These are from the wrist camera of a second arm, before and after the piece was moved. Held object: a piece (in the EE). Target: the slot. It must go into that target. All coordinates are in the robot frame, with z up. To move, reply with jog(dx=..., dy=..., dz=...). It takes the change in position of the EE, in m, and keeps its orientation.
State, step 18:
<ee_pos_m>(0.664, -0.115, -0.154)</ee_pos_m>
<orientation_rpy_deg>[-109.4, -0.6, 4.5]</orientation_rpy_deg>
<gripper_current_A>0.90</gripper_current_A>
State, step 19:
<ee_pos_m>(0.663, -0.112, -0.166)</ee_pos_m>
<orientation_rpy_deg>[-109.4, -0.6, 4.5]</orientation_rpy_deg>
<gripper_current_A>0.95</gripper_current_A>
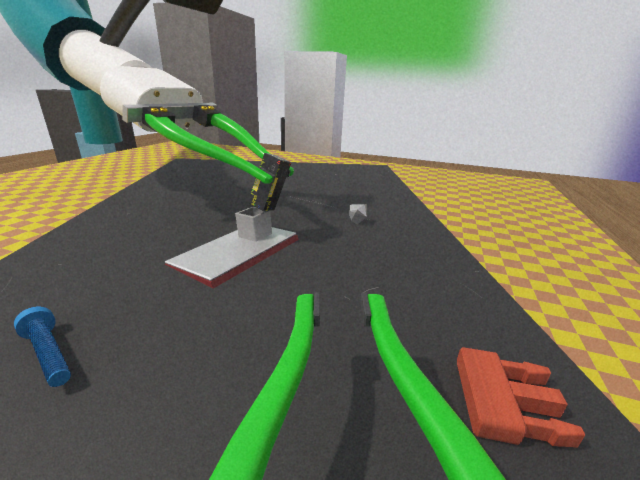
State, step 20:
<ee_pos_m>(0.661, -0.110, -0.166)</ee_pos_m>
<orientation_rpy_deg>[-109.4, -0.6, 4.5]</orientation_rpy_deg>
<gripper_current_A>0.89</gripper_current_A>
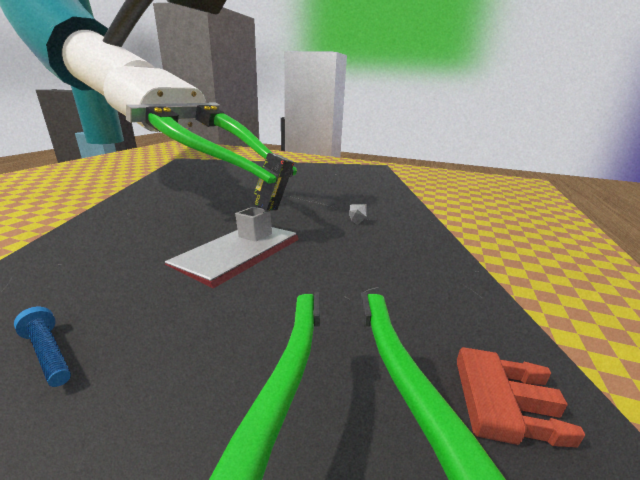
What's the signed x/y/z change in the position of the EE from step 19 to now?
(-0.002, 0.002, 0.000)
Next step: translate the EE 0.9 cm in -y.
jog(dx=0.000, dy=-0.009, dz=0.000)
